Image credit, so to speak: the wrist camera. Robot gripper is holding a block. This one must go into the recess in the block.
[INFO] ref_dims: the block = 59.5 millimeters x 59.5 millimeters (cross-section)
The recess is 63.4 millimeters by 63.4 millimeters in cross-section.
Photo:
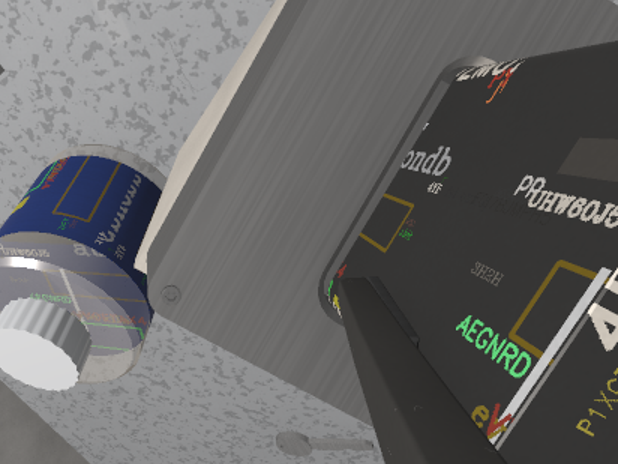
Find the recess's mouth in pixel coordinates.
(505, 246)

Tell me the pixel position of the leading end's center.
(512, 250)

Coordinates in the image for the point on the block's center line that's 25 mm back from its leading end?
(604, 287)

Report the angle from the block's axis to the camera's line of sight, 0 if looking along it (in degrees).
33°

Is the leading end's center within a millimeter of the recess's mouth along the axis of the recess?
No

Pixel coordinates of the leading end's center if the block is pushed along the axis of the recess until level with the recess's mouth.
(491, 242)

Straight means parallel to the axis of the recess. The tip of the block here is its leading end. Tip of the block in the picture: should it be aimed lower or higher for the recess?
lower

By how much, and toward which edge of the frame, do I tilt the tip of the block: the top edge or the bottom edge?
2° toward the bottom edge

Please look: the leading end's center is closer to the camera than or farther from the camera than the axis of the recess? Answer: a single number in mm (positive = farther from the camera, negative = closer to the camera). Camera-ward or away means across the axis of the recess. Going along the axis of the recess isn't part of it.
-3.3

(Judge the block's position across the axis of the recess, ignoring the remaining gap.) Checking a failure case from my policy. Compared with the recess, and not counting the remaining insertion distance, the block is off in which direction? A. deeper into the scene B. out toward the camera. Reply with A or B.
B

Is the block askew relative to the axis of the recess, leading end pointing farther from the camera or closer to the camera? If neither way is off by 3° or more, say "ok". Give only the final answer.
Farther
